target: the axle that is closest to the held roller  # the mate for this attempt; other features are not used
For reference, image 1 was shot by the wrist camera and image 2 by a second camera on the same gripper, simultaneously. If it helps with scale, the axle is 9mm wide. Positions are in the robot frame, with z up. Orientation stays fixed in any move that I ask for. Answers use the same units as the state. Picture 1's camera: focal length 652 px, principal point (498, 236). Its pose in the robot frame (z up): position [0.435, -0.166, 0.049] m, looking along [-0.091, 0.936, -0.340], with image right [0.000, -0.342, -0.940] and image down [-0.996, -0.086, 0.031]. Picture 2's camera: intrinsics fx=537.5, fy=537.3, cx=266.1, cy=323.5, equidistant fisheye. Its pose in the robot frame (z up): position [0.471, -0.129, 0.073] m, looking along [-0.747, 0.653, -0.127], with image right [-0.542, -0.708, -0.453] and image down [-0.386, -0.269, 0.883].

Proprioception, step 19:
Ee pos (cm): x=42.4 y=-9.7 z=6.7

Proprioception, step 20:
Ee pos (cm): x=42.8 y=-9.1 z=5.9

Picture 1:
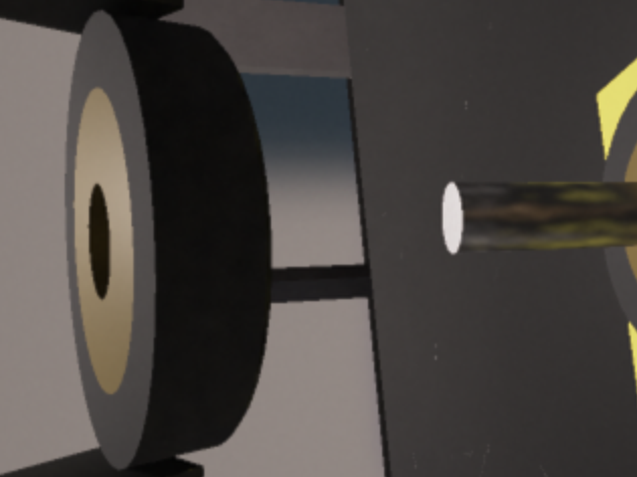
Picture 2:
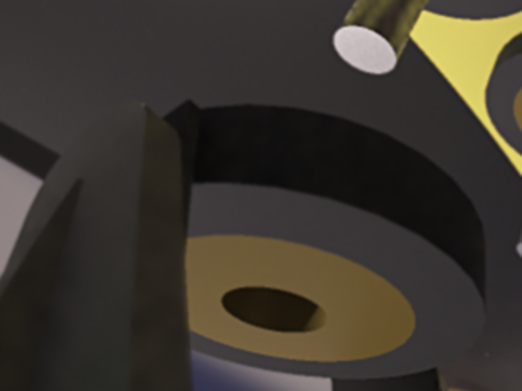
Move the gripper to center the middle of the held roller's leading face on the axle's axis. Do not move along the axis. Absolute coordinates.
x=42.9 y=-8.8 z=5.9

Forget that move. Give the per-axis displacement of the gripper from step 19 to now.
x=0.4 y=0.6 z=-0.8
